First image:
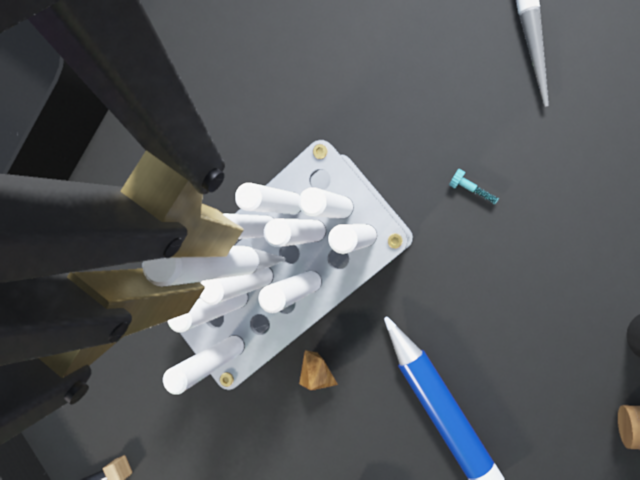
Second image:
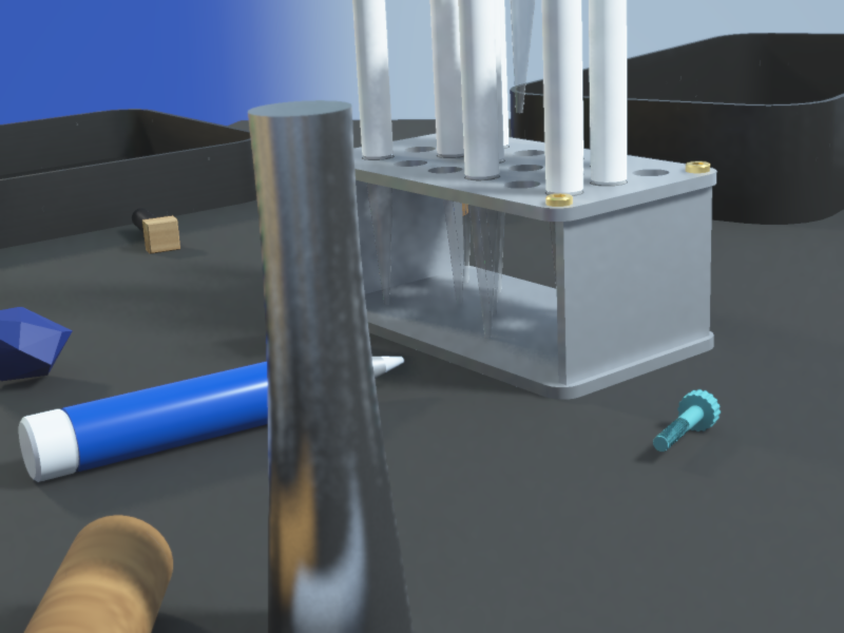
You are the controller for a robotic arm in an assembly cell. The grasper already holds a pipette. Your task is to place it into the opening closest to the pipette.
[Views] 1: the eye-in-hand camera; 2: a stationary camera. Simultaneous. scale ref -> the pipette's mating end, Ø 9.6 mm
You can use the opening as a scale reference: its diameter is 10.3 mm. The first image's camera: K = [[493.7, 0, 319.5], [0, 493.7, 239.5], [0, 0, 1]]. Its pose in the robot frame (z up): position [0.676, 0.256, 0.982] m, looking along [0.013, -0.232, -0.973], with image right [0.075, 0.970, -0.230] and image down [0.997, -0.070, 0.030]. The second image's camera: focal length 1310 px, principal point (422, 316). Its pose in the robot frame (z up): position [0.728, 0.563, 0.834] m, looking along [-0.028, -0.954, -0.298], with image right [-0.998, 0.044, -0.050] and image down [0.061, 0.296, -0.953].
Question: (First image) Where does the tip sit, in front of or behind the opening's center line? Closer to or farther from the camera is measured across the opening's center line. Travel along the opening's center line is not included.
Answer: In front
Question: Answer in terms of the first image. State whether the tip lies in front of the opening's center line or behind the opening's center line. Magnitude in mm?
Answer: 1.9 mm in front
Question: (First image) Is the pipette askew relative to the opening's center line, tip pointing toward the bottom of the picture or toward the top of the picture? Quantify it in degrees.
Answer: 2.7° down
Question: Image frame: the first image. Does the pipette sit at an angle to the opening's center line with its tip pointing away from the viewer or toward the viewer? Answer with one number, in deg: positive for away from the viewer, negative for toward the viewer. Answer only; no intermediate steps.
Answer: 2.8
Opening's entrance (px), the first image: (289, 253)
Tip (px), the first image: (283, 259)
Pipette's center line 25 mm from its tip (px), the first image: (265, 260)
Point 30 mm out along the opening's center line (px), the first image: (267, 257)
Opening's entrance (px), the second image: (525, 167)
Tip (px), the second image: (519, 112)
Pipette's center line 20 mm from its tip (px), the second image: (521, 41)
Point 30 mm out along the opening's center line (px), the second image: (522, 63)
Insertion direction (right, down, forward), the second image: [0.05, 0.95, 0.30]
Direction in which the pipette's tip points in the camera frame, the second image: [-0.01, 0.94, 0.34]
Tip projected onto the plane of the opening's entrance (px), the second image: (520, 169)
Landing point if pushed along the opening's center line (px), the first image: (293, 256)
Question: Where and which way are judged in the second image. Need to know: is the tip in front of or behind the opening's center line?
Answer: In front
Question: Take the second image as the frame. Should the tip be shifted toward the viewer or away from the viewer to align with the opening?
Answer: Away
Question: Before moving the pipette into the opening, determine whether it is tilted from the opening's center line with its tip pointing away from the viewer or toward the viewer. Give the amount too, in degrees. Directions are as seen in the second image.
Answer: 2.0° away
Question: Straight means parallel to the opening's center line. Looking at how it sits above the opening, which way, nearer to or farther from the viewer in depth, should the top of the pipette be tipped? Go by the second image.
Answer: Away from the viewer
